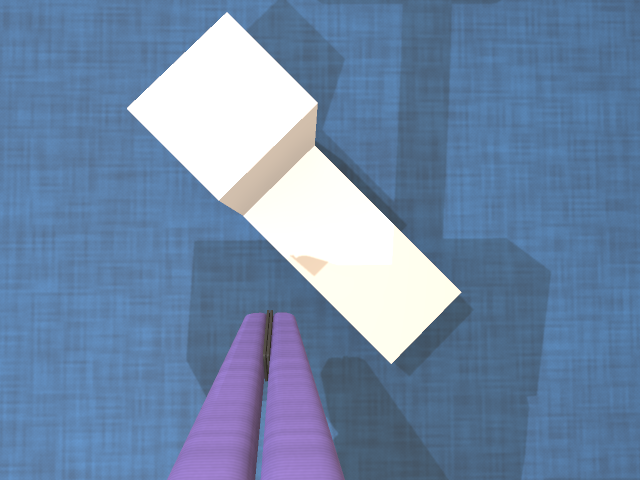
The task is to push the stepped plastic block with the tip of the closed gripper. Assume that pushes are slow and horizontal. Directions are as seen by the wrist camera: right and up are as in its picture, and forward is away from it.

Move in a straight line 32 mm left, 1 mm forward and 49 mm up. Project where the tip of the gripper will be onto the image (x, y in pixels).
(152, 144)

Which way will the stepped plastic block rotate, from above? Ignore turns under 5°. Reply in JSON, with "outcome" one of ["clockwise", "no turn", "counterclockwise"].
{"outcome": "no turn"}
